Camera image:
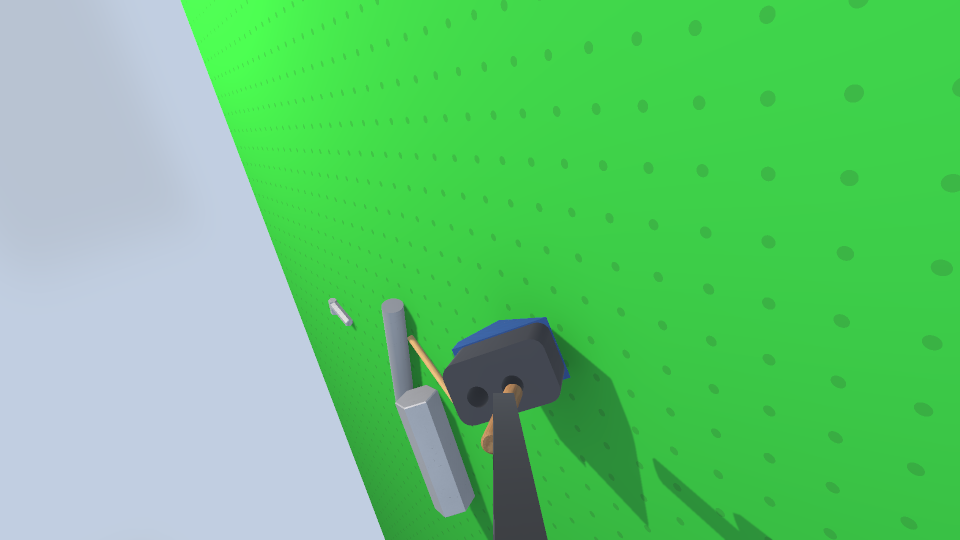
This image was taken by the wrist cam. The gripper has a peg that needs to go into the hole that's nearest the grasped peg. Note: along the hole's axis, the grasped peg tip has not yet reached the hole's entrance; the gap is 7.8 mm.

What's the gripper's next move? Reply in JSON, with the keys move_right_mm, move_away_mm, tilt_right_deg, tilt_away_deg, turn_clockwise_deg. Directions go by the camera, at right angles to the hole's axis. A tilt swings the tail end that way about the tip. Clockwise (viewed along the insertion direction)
{"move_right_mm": -1.1, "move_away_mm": 1.6, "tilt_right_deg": 0, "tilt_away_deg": 4, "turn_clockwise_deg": 0}
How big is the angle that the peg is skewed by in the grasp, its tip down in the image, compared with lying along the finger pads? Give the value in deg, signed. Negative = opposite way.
6.2
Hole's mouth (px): (512,386)
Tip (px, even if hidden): (513,392)
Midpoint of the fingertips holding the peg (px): (502,410)
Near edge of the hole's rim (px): (516,376)
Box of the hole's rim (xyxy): [501, 375, 523, 396]
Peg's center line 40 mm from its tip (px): (493,439)
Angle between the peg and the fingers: 12.9 degrees
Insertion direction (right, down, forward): [0.21, -0.20, 0.96]
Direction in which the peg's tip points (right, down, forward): [0.19, -0.13, 0.97]
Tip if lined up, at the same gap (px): (508,394)
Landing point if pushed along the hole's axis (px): (516,383)
